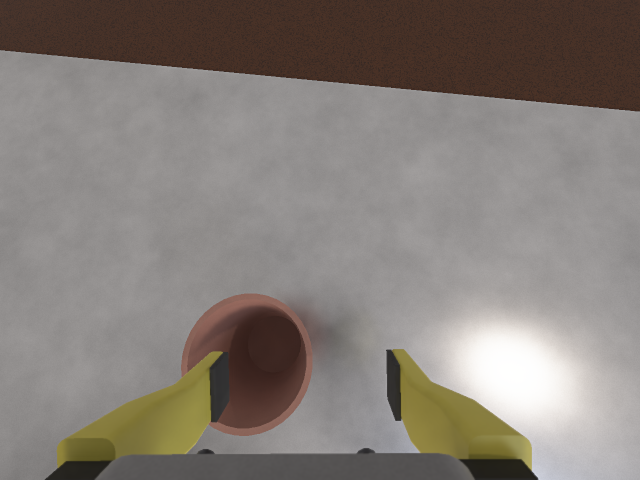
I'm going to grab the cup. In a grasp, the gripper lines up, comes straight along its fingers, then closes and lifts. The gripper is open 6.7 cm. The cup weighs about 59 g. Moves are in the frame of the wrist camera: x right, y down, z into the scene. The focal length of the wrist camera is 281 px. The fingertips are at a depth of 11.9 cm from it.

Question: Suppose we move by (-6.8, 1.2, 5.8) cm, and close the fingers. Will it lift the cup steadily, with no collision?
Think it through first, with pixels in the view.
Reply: Open fingertips: (152, 349) and (257, 348)
Their height above the table: 6.9 cm
Way in: clear.
The fingers overlap it by 2.1 cm from their tips.
Width at the pads: 0.7 cm
Once gripped, the pads press on it about 10° from head-on.
Weight: about 59 g
Center of mass: (264, 349)
The pads can hold that.
Answer: Yes

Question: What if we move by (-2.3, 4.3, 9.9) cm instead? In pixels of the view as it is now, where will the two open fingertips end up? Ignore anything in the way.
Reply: (240, 369) and (326, 368)

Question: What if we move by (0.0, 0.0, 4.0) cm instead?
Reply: (252, 341) and (369, 339)

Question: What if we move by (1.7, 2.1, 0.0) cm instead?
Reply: (268, 425) and (426, 424)

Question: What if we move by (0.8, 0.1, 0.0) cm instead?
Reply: (248, 377) and (405, 375)

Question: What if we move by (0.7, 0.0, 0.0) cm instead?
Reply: (246, 375) and (404, 373)

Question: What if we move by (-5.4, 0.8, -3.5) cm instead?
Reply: (15, 457) and (233, 456)

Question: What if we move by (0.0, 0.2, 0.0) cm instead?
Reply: (229, 380) and (386, 378)

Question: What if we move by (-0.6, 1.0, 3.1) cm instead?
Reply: (235, 366) and (360, 364)
